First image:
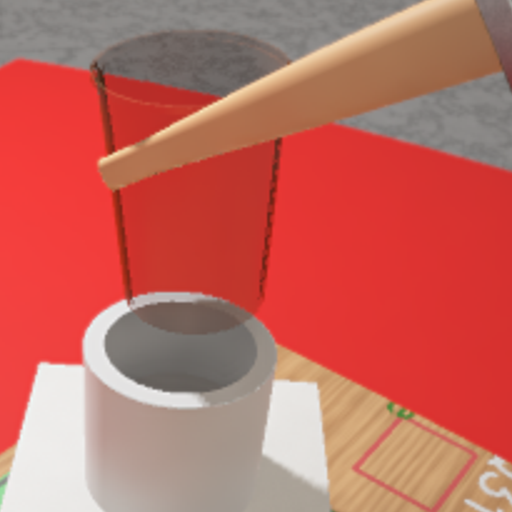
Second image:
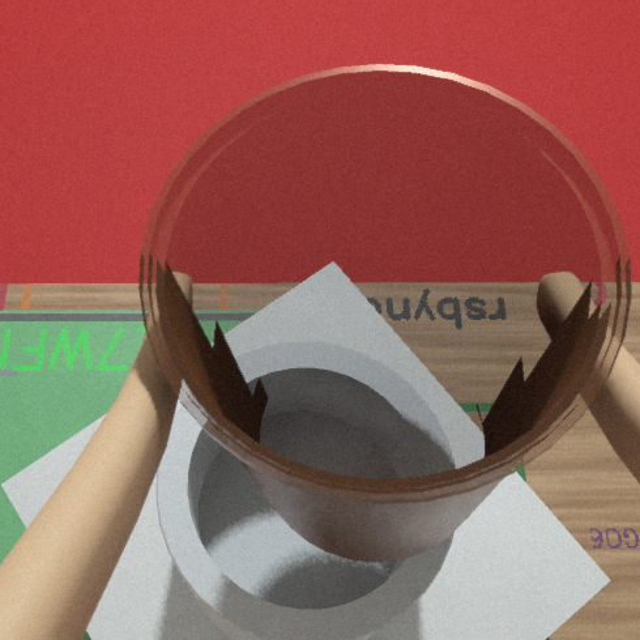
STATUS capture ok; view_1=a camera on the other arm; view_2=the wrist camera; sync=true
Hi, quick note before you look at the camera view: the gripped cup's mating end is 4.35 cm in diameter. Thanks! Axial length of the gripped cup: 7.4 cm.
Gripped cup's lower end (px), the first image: x=194, y=289
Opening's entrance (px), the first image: x=180, y=344
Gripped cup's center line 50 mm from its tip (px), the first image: x=193, y=145
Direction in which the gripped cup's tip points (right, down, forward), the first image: [0.08, 0.74, 0.66]
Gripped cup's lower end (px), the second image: x=370, y=440
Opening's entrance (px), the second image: x=307, y=480
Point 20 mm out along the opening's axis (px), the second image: x=311, y=454
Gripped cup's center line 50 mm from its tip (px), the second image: x=374, y=337
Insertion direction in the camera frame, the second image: [0.00, 0.47, 0.88]
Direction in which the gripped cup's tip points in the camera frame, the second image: [0.09, 0.47, 0.88]
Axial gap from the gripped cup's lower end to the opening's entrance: 1.27 cm
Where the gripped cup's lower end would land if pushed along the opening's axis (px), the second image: x=363, y=457
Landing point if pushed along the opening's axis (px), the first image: x=191, y=322
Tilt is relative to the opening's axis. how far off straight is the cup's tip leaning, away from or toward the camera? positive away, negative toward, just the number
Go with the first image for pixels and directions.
+4°
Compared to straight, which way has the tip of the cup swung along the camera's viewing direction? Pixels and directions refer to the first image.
Away from the camera
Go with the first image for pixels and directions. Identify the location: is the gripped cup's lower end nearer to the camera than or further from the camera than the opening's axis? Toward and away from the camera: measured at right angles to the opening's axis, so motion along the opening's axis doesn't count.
Further
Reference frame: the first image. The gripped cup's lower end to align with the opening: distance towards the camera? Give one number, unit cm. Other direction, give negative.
1.19
